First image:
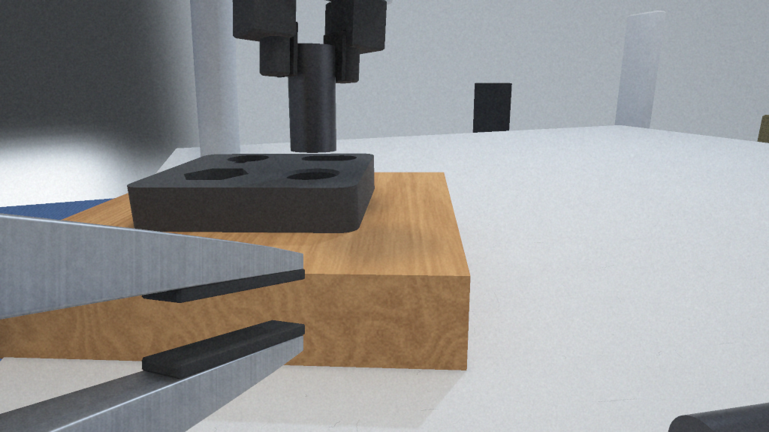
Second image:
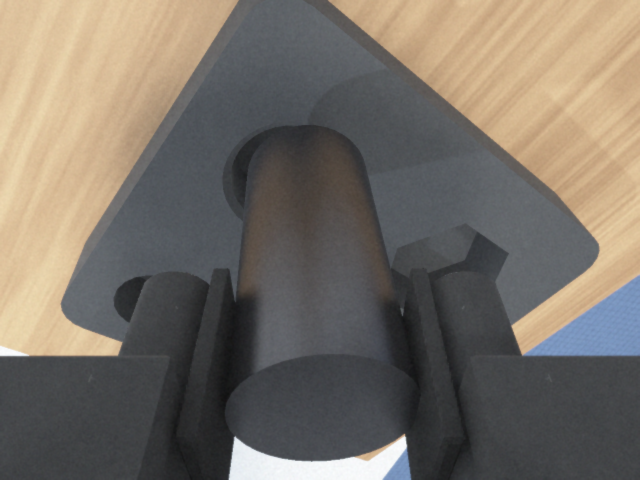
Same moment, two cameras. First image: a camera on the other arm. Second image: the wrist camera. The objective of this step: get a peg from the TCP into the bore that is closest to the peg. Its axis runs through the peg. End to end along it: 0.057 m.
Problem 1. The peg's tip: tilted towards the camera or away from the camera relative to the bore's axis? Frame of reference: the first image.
Towards

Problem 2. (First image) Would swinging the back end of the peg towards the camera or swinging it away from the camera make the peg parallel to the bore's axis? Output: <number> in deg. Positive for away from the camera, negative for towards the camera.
-2

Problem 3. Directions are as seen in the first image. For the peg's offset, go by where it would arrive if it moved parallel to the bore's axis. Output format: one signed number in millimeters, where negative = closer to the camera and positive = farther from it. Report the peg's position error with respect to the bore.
-11.2

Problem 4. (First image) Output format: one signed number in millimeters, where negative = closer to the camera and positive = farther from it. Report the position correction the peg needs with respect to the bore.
11.2

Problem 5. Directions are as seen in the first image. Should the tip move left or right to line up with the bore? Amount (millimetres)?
Left, 1.9 mm

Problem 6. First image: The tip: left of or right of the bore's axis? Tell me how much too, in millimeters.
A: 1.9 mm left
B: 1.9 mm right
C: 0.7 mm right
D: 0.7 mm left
B

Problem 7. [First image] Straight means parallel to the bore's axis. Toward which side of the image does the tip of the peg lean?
Left

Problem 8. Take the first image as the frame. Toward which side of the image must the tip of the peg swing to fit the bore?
Right

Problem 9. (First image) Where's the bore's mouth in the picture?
[311, 173]

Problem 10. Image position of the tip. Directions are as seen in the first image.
[313, 150]

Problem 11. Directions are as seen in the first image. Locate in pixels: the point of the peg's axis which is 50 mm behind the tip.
[311, 58]

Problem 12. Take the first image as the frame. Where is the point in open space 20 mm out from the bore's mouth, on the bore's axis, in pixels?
[309, 140]

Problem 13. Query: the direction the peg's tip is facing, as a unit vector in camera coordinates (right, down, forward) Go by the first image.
[-0.01, 0.97, 0.24]

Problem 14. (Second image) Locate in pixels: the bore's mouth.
[290, 183]

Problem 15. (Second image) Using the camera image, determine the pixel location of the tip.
[307, 179]

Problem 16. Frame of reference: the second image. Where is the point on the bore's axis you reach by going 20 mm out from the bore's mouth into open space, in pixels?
[295, 231]

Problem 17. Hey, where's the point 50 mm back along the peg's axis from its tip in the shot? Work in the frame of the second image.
[321, 371]

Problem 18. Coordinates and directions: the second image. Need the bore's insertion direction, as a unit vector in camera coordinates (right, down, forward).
[-0.11, -0.62, 0.78]

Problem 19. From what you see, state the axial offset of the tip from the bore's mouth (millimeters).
15.8 mm

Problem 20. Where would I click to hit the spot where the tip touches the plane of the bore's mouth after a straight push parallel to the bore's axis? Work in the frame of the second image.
[301, 144]

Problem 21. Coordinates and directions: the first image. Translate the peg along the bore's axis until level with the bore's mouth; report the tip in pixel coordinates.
[315, 177]

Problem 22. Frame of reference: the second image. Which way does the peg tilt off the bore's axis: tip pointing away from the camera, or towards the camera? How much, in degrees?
Towards, 1°

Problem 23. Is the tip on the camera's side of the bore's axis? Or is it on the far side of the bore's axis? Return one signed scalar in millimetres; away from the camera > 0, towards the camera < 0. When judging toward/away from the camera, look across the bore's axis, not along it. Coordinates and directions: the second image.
-10.6
